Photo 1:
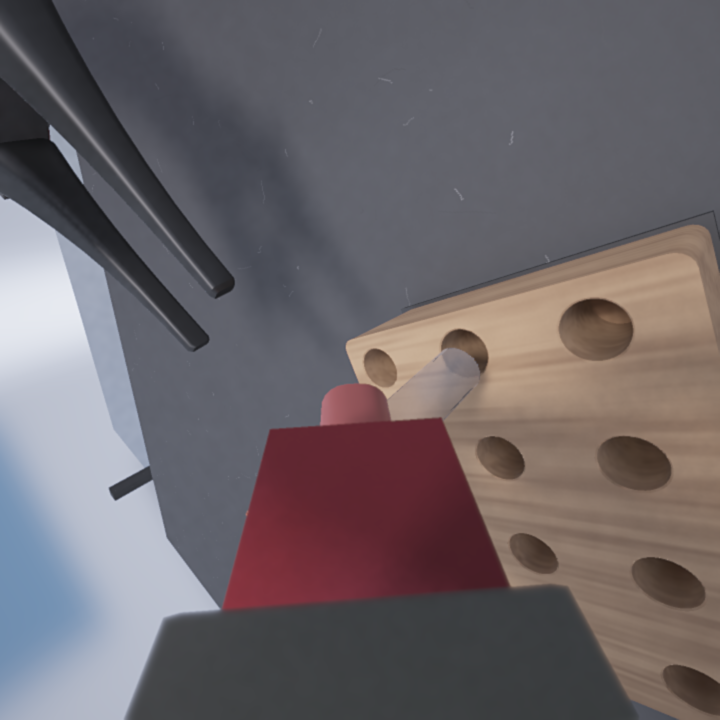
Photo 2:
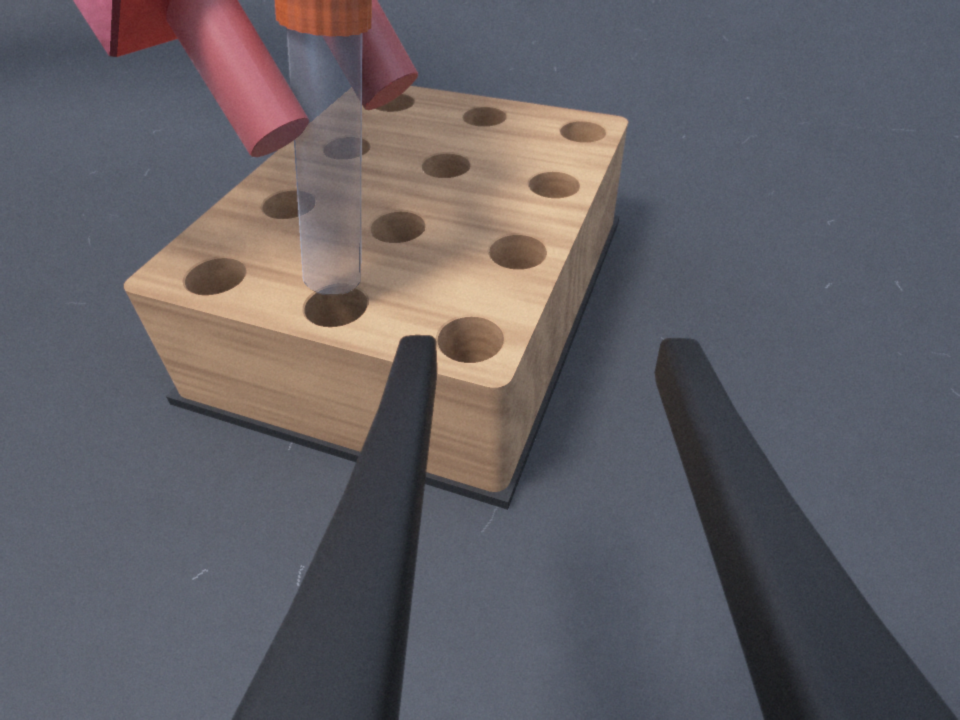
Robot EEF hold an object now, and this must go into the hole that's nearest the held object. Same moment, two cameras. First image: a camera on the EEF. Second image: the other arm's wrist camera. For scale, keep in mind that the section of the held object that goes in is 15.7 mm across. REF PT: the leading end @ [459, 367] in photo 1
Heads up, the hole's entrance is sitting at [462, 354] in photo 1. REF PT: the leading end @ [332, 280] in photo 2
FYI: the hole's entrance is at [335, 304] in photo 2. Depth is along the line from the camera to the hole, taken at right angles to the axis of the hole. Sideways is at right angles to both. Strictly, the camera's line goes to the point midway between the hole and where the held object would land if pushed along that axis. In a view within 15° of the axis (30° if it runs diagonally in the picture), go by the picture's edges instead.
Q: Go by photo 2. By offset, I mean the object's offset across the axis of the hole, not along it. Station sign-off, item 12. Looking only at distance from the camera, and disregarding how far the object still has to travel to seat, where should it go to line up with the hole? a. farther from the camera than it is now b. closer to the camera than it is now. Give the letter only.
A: b
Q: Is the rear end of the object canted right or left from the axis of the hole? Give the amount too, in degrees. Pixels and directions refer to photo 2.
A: right, 9°
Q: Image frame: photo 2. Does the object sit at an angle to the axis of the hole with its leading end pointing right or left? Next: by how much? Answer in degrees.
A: left, 9°
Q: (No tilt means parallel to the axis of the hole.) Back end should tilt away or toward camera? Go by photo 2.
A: toward
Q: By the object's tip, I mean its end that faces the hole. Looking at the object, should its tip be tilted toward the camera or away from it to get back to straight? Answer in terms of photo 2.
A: away
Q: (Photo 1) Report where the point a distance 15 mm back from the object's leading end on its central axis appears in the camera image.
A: [434, 392]
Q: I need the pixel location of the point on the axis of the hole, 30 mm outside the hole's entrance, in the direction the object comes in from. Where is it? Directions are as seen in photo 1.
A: [413, 390]
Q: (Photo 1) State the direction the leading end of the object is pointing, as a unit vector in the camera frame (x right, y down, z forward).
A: [0.66, -0.49, 0.57]
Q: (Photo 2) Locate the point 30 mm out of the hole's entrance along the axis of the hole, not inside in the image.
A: [314, 213]
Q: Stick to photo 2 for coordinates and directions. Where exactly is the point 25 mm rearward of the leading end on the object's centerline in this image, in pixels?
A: [329, 198]
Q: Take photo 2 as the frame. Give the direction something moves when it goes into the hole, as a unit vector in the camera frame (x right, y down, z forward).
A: [0.02, 0.70, 0.71]
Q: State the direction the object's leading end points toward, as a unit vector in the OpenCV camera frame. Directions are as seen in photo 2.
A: [-0.12, 0.75, 0.65]
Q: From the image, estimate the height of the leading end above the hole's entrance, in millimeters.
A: 6 mm
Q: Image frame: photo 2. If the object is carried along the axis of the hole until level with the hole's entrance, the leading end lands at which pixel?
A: [336, 298]
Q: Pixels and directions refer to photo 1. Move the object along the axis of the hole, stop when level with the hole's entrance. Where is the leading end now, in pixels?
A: [468, 360]
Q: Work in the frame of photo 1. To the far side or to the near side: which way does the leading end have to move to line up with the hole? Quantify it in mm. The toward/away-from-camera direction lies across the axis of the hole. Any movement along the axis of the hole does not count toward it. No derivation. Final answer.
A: 0 mm
